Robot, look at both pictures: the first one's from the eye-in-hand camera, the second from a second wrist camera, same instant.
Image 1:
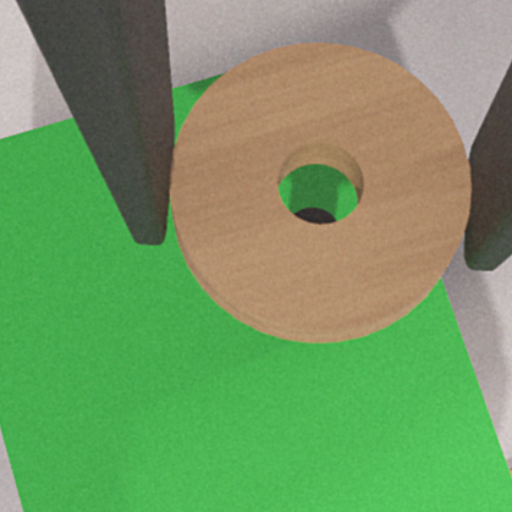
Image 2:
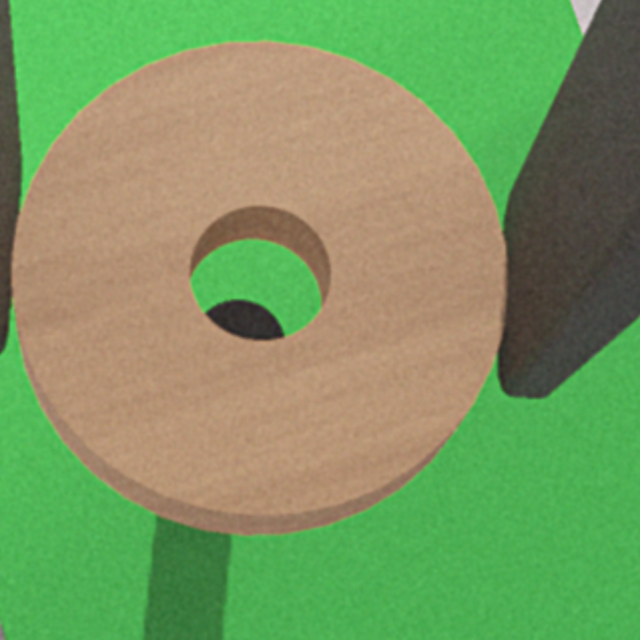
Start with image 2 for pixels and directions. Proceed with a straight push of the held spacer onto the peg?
Yes. It's lined up and straight, so guide it straight on.
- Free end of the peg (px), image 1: (312, 233)
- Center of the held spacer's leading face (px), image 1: (316, 202)
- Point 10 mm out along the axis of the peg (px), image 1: (315, 208)
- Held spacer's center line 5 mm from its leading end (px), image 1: (319, 189)
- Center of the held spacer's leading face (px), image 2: (253, 304)
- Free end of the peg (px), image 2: (239, 342)
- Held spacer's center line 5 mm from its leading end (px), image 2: (258, 282)
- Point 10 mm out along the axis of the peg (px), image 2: (252, 304)
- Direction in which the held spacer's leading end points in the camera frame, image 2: [-0.02, 0.18, 0.98]
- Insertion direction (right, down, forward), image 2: [-0.05, 0.17, 0.98]
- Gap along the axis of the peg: 1.1 cm
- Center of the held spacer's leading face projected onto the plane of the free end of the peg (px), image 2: (239, 346)
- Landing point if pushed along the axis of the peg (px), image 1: (312, 230)
